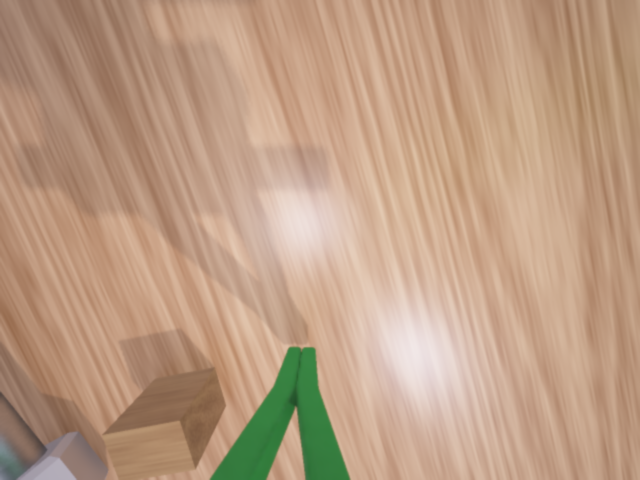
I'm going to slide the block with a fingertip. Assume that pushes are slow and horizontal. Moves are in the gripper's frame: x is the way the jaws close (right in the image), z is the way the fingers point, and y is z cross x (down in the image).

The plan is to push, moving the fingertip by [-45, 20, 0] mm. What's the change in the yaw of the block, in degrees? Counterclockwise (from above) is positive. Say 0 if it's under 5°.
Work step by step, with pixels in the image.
The push goes from [301, 358] to [204, 397].
In the image, it goes mostly left.
The center of mass is at [172, 418]. Projected to the push's height, it's at [180, 407].
The push's line passes through the center of mass.
Pushing left, through the center of mass, slides it with almost no turn.
Answer: 0

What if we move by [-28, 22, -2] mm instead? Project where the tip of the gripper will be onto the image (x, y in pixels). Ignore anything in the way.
[240, 405]

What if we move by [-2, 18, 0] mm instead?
[298, 394]

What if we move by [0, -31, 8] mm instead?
[303, 286]
